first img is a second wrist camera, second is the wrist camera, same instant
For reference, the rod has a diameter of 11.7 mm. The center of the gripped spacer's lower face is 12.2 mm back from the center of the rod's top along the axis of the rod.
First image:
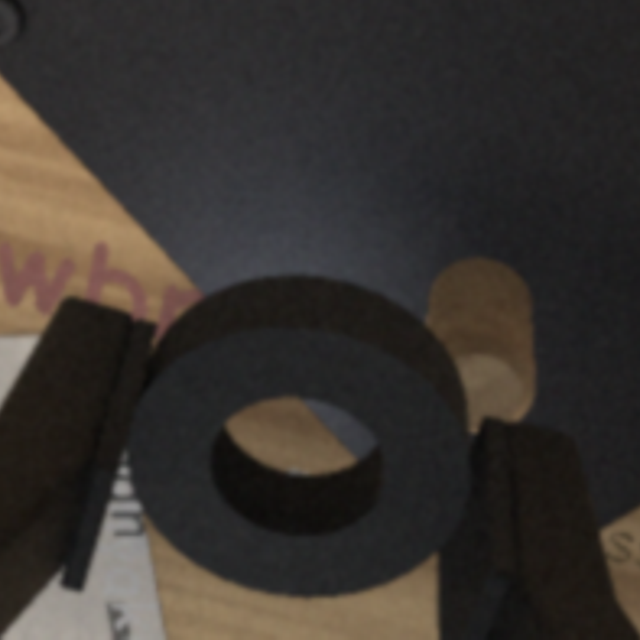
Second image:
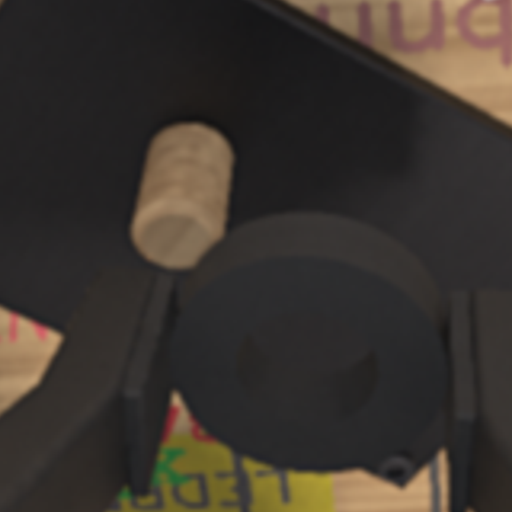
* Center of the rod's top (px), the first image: (478, 392)
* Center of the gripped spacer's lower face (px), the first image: (303, 408)
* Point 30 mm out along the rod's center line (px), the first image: (475, 616)
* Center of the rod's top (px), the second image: (176, 241)
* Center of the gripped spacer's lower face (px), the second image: (312, 320)
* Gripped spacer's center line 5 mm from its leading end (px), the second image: (309, 352)
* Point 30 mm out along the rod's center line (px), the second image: (141, 448)
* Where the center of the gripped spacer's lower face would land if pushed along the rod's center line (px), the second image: (313, 246)
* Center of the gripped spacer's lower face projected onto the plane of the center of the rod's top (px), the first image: (319, 334)
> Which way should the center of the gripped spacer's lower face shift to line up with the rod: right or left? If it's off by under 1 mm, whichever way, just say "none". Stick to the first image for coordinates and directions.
Right
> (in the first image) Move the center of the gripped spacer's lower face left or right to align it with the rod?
Right
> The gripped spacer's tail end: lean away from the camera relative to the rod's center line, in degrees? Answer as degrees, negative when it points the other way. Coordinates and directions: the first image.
+5.3
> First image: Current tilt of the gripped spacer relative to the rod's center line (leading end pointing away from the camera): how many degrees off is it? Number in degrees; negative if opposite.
-5.3
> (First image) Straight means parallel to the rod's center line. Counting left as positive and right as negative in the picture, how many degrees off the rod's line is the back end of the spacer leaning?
-3.1°
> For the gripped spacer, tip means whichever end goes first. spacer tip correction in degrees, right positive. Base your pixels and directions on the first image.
3.1
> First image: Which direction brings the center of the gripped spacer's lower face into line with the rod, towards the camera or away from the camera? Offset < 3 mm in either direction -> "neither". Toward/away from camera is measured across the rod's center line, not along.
Away
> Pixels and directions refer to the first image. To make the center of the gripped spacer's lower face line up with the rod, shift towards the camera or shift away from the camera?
Away
